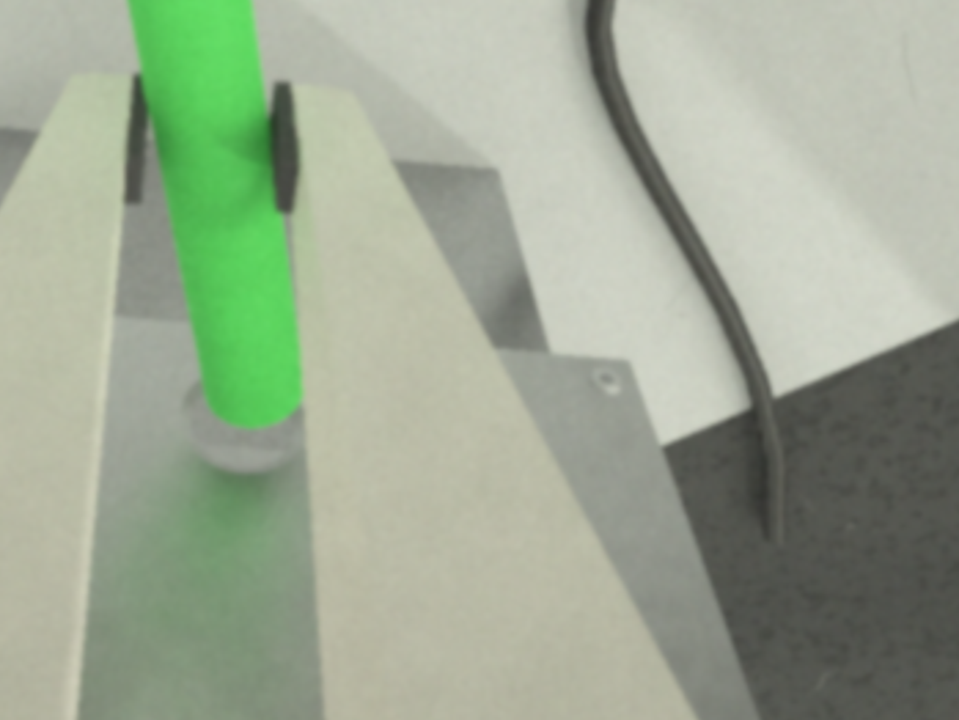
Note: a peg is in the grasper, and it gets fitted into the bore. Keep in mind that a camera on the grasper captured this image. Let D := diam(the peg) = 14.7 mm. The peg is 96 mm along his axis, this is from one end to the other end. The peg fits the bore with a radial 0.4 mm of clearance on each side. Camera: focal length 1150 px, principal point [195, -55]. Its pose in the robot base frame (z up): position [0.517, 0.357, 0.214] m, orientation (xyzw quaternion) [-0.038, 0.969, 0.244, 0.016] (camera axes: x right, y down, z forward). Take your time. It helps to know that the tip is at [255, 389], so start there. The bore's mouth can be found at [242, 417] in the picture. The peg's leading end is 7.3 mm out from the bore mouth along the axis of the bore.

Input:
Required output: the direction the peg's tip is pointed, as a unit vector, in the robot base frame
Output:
[-0.21, 0.98, 0.00]

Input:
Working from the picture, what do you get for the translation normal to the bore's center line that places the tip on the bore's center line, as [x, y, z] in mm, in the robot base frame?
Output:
[1.2, 0.0, -0.8]

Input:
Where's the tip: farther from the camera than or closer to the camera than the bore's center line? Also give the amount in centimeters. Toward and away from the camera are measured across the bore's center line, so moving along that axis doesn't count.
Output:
0.07 cm closer

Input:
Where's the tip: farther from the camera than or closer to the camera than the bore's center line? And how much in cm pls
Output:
0.07 cm closer

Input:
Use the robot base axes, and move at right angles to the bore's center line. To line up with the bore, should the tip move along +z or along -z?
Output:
-z

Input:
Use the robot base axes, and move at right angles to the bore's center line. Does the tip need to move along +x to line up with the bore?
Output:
Yes

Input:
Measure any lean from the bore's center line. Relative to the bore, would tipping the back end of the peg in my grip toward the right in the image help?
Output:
Yes

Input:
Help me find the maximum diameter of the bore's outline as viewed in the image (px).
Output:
105

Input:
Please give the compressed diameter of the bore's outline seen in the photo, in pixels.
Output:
85

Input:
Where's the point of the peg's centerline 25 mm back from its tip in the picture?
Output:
[233, 259]

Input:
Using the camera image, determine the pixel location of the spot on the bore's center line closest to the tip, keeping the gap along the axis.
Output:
[247, 383]

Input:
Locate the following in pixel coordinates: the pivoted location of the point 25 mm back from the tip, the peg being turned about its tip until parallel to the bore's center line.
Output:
[271, 260]

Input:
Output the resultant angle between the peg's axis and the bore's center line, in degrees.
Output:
12
